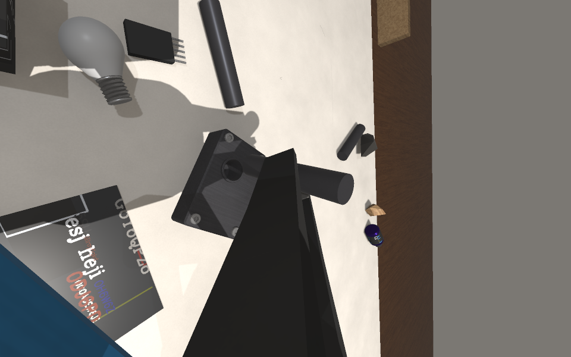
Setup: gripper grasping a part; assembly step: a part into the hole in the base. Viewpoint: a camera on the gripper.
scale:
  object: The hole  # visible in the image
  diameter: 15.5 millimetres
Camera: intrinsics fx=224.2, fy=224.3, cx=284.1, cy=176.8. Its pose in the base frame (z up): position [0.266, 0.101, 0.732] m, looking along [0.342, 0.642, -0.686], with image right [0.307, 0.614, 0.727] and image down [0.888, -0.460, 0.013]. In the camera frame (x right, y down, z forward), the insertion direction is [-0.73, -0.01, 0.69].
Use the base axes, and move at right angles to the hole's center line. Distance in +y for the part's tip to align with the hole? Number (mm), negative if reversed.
-6.1
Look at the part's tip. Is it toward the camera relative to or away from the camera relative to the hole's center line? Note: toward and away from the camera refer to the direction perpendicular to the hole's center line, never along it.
Away
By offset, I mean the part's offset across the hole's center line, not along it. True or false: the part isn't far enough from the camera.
False
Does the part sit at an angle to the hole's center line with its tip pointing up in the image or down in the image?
Up
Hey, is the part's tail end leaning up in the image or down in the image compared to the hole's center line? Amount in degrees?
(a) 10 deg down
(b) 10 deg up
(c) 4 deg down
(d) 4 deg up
a
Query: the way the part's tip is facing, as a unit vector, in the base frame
[-0.16, 0.09, -0.98]
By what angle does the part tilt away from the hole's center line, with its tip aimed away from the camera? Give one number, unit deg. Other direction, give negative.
1
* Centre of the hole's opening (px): (233, 170)
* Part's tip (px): (251, 165)
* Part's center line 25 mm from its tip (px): (276, 171)
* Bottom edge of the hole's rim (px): (234, 180)
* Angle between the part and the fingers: 46 deg
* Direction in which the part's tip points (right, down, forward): [-0.71, -0.19, 0.68]
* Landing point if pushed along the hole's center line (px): (239, 165)
